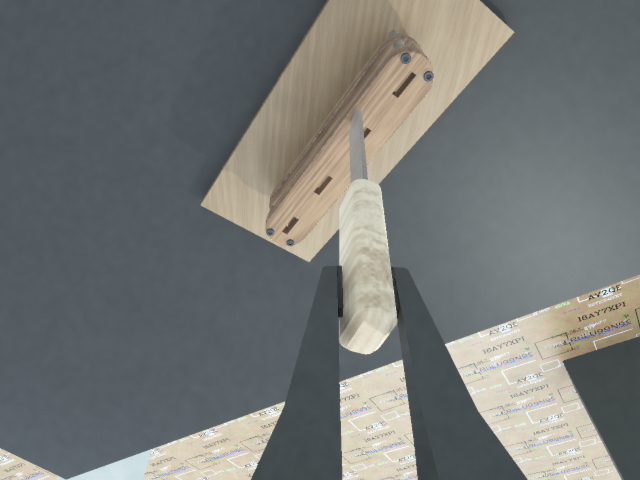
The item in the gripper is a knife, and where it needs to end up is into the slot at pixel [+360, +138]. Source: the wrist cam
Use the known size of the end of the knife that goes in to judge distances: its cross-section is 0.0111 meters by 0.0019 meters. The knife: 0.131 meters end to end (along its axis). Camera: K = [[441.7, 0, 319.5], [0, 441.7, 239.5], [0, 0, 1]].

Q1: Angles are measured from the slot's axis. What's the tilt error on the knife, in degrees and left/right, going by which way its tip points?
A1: 2.3° right
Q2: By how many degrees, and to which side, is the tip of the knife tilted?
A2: 2.3° to the right
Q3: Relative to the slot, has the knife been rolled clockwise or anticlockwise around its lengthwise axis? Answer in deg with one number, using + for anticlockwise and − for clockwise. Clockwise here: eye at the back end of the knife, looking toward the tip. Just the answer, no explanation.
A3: 15.1
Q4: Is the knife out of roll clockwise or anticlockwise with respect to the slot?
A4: Anticlockwise
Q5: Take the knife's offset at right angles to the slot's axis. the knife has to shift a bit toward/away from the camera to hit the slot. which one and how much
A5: away, 12.6 mm
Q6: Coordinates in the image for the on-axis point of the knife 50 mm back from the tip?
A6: (358,169)
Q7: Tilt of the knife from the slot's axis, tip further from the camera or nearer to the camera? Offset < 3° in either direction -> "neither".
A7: neither
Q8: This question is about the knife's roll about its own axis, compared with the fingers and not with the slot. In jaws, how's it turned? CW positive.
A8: +19.0°
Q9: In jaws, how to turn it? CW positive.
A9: -19.0°
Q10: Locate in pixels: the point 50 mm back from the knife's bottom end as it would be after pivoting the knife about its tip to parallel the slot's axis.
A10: (362,165)
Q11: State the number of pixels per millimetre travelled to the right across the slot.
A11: 2.0
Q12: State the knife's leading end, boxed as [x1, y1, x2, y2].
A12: [350, 107, 359, 122]
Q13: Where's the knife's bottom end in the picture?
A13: (354,115)
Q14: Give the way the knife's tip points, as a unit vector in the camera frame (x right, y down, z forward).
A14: [0.04, -0.64, 0.77]
